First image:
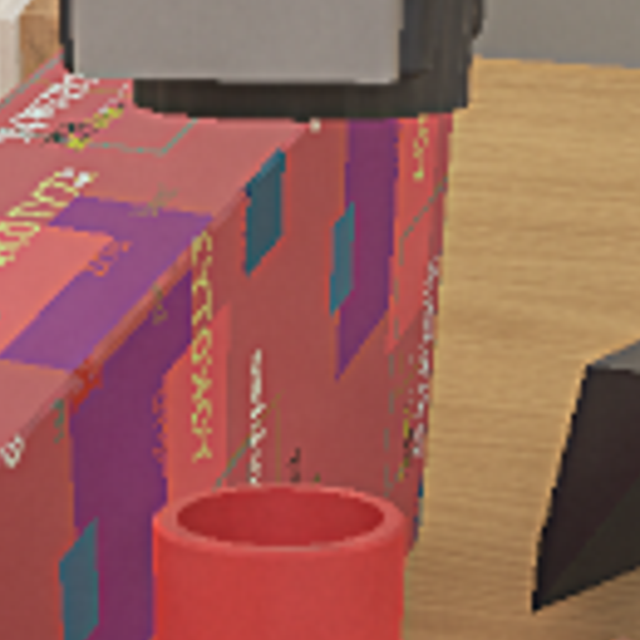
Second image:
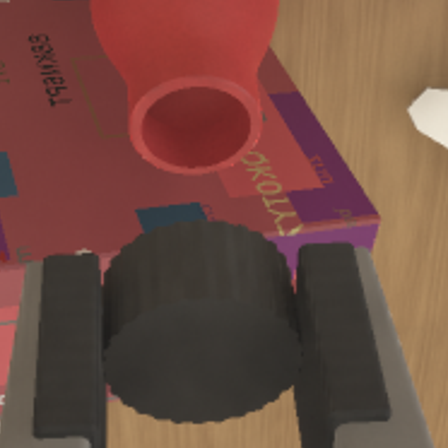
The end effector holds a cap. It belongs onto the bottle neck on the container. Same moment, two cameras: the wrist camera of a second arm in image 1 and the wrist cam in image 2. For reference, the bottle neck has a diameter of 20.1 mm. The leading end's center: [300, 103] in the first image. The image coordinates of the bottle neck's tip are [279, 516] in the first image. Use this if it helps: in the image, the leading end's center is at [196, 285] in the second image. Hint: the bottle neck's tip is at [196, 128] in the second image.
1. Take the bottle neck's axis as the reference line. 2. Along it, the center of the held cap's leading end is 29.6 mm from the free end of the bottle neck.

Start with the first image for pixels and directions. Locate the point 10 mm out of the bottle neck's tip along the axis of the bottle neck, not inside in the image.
[282, 386]

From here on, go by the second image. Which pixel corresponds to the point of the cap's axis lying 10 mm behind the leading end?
[202, 351]

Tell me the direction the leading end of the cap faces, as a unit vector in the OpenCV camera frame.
[-0.06, -0.57, 0.82]

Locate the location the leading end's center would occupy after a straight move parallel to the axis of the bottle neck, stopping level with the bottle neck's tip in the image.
[184, 125]

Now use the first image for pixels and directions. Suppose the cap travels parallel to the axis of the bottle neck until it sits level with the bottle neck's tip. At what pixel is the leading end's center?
[292, 510]

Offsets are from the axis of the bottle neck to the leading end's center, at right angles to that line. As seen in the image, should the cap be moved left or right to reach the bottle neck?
Left

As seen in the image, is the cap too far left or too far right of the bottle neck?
Too far right

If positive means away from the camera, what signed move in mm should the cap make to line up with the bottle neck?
-1.6 mm

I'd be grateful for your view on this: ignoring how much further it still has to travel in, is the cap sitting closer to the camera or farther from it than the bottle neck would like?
farther
